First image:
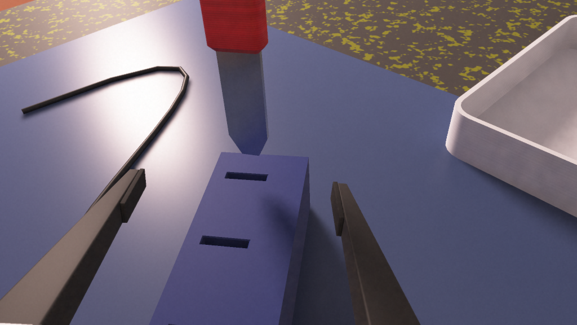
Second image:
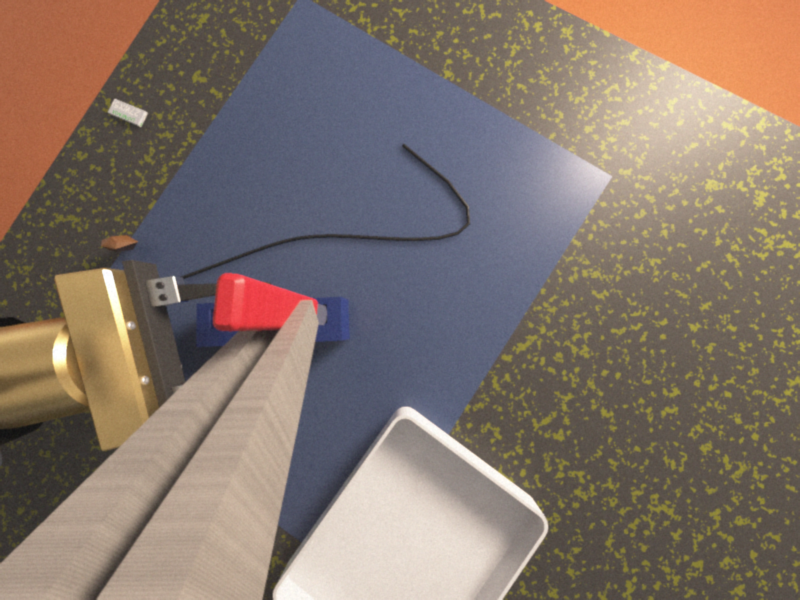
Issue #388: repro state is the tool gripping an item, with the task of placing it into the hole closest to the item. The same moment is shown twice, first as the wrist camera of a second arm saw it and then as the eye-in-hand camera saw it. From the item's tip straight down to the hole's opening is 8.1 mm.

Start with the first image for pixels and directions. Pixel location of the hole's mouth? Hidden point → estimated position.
(246, 176)

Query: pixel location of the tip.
(251, 153)

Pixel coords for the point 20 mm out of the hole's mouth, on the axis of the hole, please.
(239, 132)

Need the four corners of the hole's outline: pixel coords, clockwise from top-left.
(227, 172), (267, 175), (265, 180), (225, 177)

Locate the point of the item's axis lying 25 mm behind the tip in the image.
(243, 92)

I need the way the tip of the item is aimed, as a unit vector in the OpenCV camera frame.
[0.05, 0.79, 0.61]

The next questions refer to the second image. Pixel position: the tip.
(326, 315)

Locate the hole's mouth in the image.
(324, 313)

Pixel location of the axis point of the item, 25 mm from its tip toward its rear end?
(316, 314)

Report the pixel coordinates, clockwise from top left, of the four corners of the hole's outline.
(322, 304), (326, 304), (327, 323), (323, 323)

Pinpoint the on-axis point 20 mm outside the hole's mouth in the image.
(316, 312)

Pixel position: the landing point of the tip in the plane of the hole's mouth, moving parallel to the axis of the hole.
(329, 316)

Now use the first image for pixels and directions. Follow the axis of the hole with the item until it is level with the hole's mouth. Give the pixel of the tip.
(253, 170)

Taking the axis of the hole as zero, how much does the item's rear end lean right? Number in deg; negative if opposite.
1

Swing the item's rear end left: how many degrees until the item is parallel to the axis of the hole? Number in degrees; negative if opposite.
1

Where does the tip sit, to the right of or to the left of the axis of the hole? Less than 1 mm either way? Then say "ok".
right

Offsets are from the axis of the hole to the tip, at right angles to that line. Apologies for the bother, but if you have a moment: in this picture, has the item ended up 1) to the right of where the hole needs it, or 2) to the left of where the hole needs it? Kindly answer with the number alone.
1

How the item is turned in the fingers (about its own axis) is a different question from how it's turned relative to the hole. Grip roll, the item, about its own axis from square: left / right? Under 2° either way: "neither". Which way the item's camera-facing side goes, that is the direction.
left

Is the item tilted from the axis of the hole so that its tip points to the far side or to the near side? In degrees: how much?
near side, 3°

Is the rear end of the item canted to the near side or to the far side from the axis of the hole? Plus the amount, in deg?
far side, 3°

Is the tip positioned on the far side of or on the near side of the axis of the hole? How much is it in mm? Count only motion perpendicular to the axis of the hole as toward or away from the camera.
far side, 2.5 mm

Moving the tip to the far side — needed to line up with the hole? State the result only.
no

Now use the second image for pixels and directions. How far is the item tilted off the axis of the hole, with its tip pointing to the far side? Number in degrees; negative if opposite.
3
